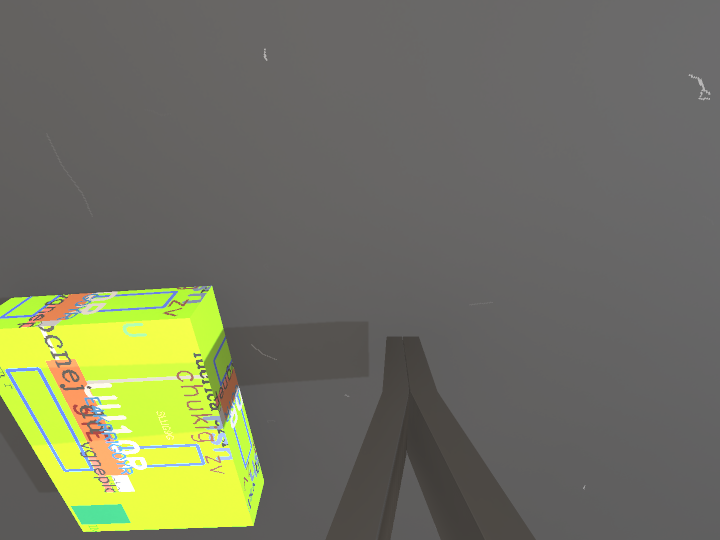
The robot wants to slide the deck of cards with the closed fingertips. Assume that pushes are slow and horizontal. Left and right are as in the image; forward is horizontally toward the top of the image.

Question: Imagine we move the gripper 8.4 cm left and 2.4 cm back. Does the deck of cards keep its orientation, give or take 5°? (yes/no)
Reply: yes

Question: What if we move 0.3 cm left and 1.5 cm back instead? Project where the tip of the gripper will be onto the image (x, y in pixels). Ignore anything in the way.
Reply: (388, 403)

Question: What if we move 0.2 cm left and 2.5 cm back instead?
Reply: (391, 425)

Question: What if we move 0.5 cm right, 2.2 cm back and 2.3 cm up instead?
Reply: (423, 484)
